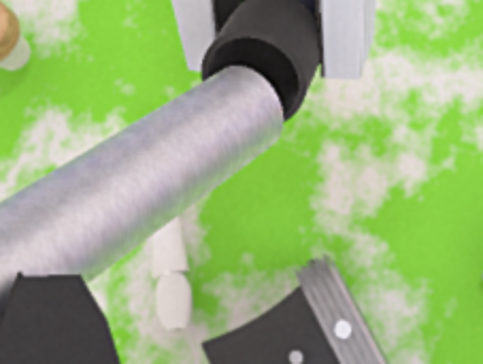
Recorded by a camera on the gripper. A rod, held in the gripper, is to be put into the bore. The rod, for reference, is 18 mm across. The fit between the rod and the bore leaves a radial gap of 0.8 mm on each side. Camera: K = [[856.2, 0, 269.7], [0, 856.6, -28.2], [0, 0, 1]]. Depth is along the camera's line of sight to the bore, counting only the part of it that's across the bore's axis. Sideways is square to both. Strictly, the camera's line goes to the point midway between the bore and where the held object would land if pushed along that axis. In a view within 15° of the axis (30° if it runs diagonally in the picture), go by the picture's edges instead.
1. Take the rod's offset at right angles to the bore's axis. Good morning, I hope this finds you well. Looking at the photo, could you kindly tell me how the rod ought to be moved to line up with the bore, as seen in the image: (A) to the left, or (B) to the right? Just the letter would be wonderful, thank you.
A

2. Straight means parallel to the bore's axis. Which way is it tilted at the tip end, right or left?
right

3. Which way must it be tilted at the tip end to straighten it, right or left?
left

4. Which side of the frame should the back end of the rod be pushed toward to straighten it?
Right

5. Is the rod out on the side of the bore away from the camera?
Yes
